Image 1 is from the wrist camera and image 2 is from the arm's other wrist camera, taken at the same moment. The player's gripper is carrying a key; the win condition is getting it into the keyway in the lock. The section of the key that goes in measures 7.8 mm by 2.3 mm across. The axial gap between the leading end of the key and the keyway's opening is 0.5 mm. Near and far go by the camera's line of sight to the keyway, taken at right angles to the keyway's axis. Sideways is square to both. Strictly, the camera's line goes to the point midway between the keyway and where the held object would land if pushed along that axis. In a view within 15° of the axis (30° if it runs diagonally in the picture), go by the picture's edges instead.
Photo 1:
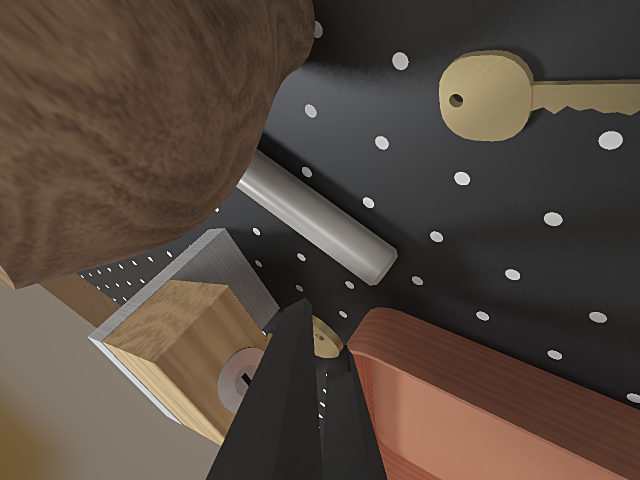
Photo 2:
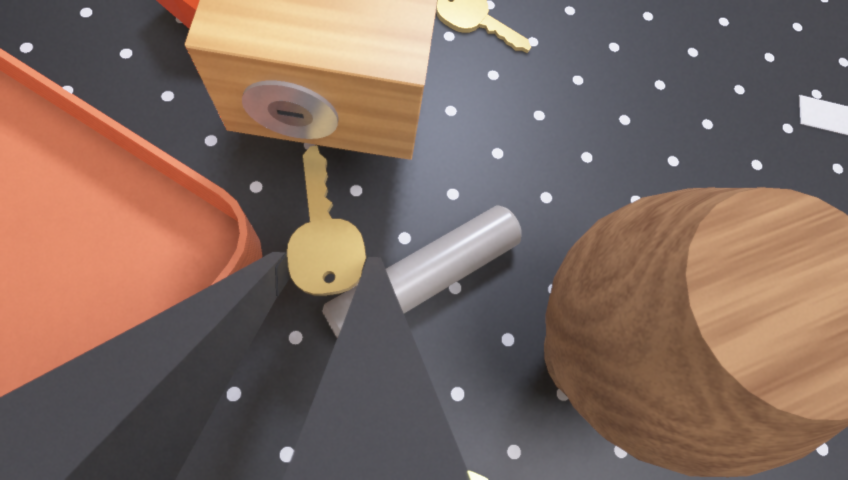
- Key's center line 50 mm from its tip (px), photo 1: (327, 333)
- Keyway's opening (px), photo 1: (247, 380)
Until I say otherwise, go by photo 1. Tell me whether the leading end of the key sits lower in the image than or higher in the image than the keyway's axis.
Higher
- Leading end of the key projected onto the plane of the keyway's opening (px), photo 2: (314, 146)
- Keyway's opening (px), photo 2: (290, 114)
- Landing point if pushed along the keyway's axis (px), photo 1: (266, 340)
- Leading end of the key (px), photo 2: (314, 147)
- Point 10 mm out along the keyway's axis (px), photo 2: (283, 142)
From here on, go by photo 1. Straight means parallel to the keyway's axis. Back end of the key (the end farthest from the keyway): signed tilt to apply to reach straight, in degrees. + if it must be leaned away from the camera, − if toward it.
15°
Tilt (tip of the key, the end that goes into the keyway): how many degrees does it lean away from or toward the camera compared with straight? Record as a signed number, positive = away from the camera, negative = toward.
15°
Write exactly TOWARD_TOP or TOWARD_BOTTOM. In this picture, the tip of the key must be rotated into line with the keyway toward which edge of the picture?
TOWARD_TOP
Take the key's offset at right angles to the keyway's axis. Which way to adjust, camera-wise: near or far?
Near.
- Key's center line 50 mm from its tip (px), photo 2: (331, 289)
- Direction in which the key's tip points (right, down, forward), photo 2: [-0.17, -0.94, 0.30]
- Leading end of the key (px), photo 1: (267, 340)
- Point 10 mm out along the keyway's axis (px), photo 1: (261, 385)
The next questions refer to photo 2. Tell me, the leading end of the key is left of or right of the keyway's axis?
Right
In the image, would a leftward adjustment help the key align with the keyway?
Yes
